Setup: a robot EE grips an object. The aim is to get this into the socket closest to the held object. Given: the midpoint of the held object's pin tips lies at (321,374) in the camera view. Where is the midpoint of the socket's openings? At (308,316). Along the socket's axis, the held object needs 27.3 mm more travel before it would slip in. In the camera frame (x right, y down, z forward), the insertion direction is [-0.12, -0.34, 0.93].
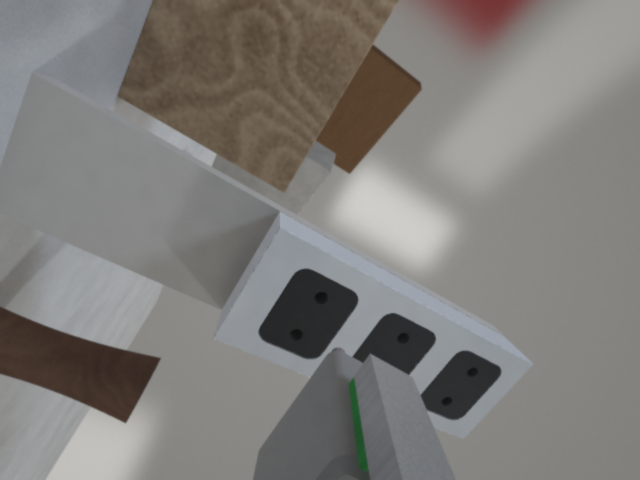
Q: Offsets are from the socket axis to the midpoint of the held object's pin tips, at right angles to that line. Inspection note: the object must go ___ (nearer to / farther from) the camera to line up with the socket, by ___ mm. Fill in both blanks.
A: Nearer to, 3.8 mm

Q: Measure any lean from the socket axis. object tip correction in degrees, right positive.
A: -6

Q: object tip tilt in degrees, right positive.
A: 6

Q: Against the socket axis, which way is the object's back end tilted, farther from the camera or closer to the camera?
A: Closer

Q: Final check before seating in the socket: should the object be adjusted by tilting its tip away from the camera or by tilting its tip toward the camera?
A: It should be adjusted by tilting its tip 6° toward the camera.

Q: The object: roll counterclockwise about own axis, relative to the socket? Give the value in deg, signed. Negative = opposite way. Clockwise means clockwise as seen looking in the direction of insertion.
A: 0
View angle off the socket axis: 34 degrees
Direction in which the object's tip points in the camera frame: [0.00, -0.25, 0.97]
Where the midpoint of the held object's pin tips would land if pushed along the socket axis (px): (313,324)
